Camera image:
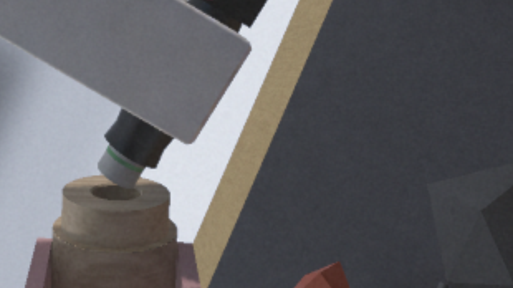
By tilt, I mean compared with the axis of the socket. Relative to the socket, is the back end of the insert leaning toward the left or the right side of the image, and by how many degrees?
Toward the right side, 29 degrees
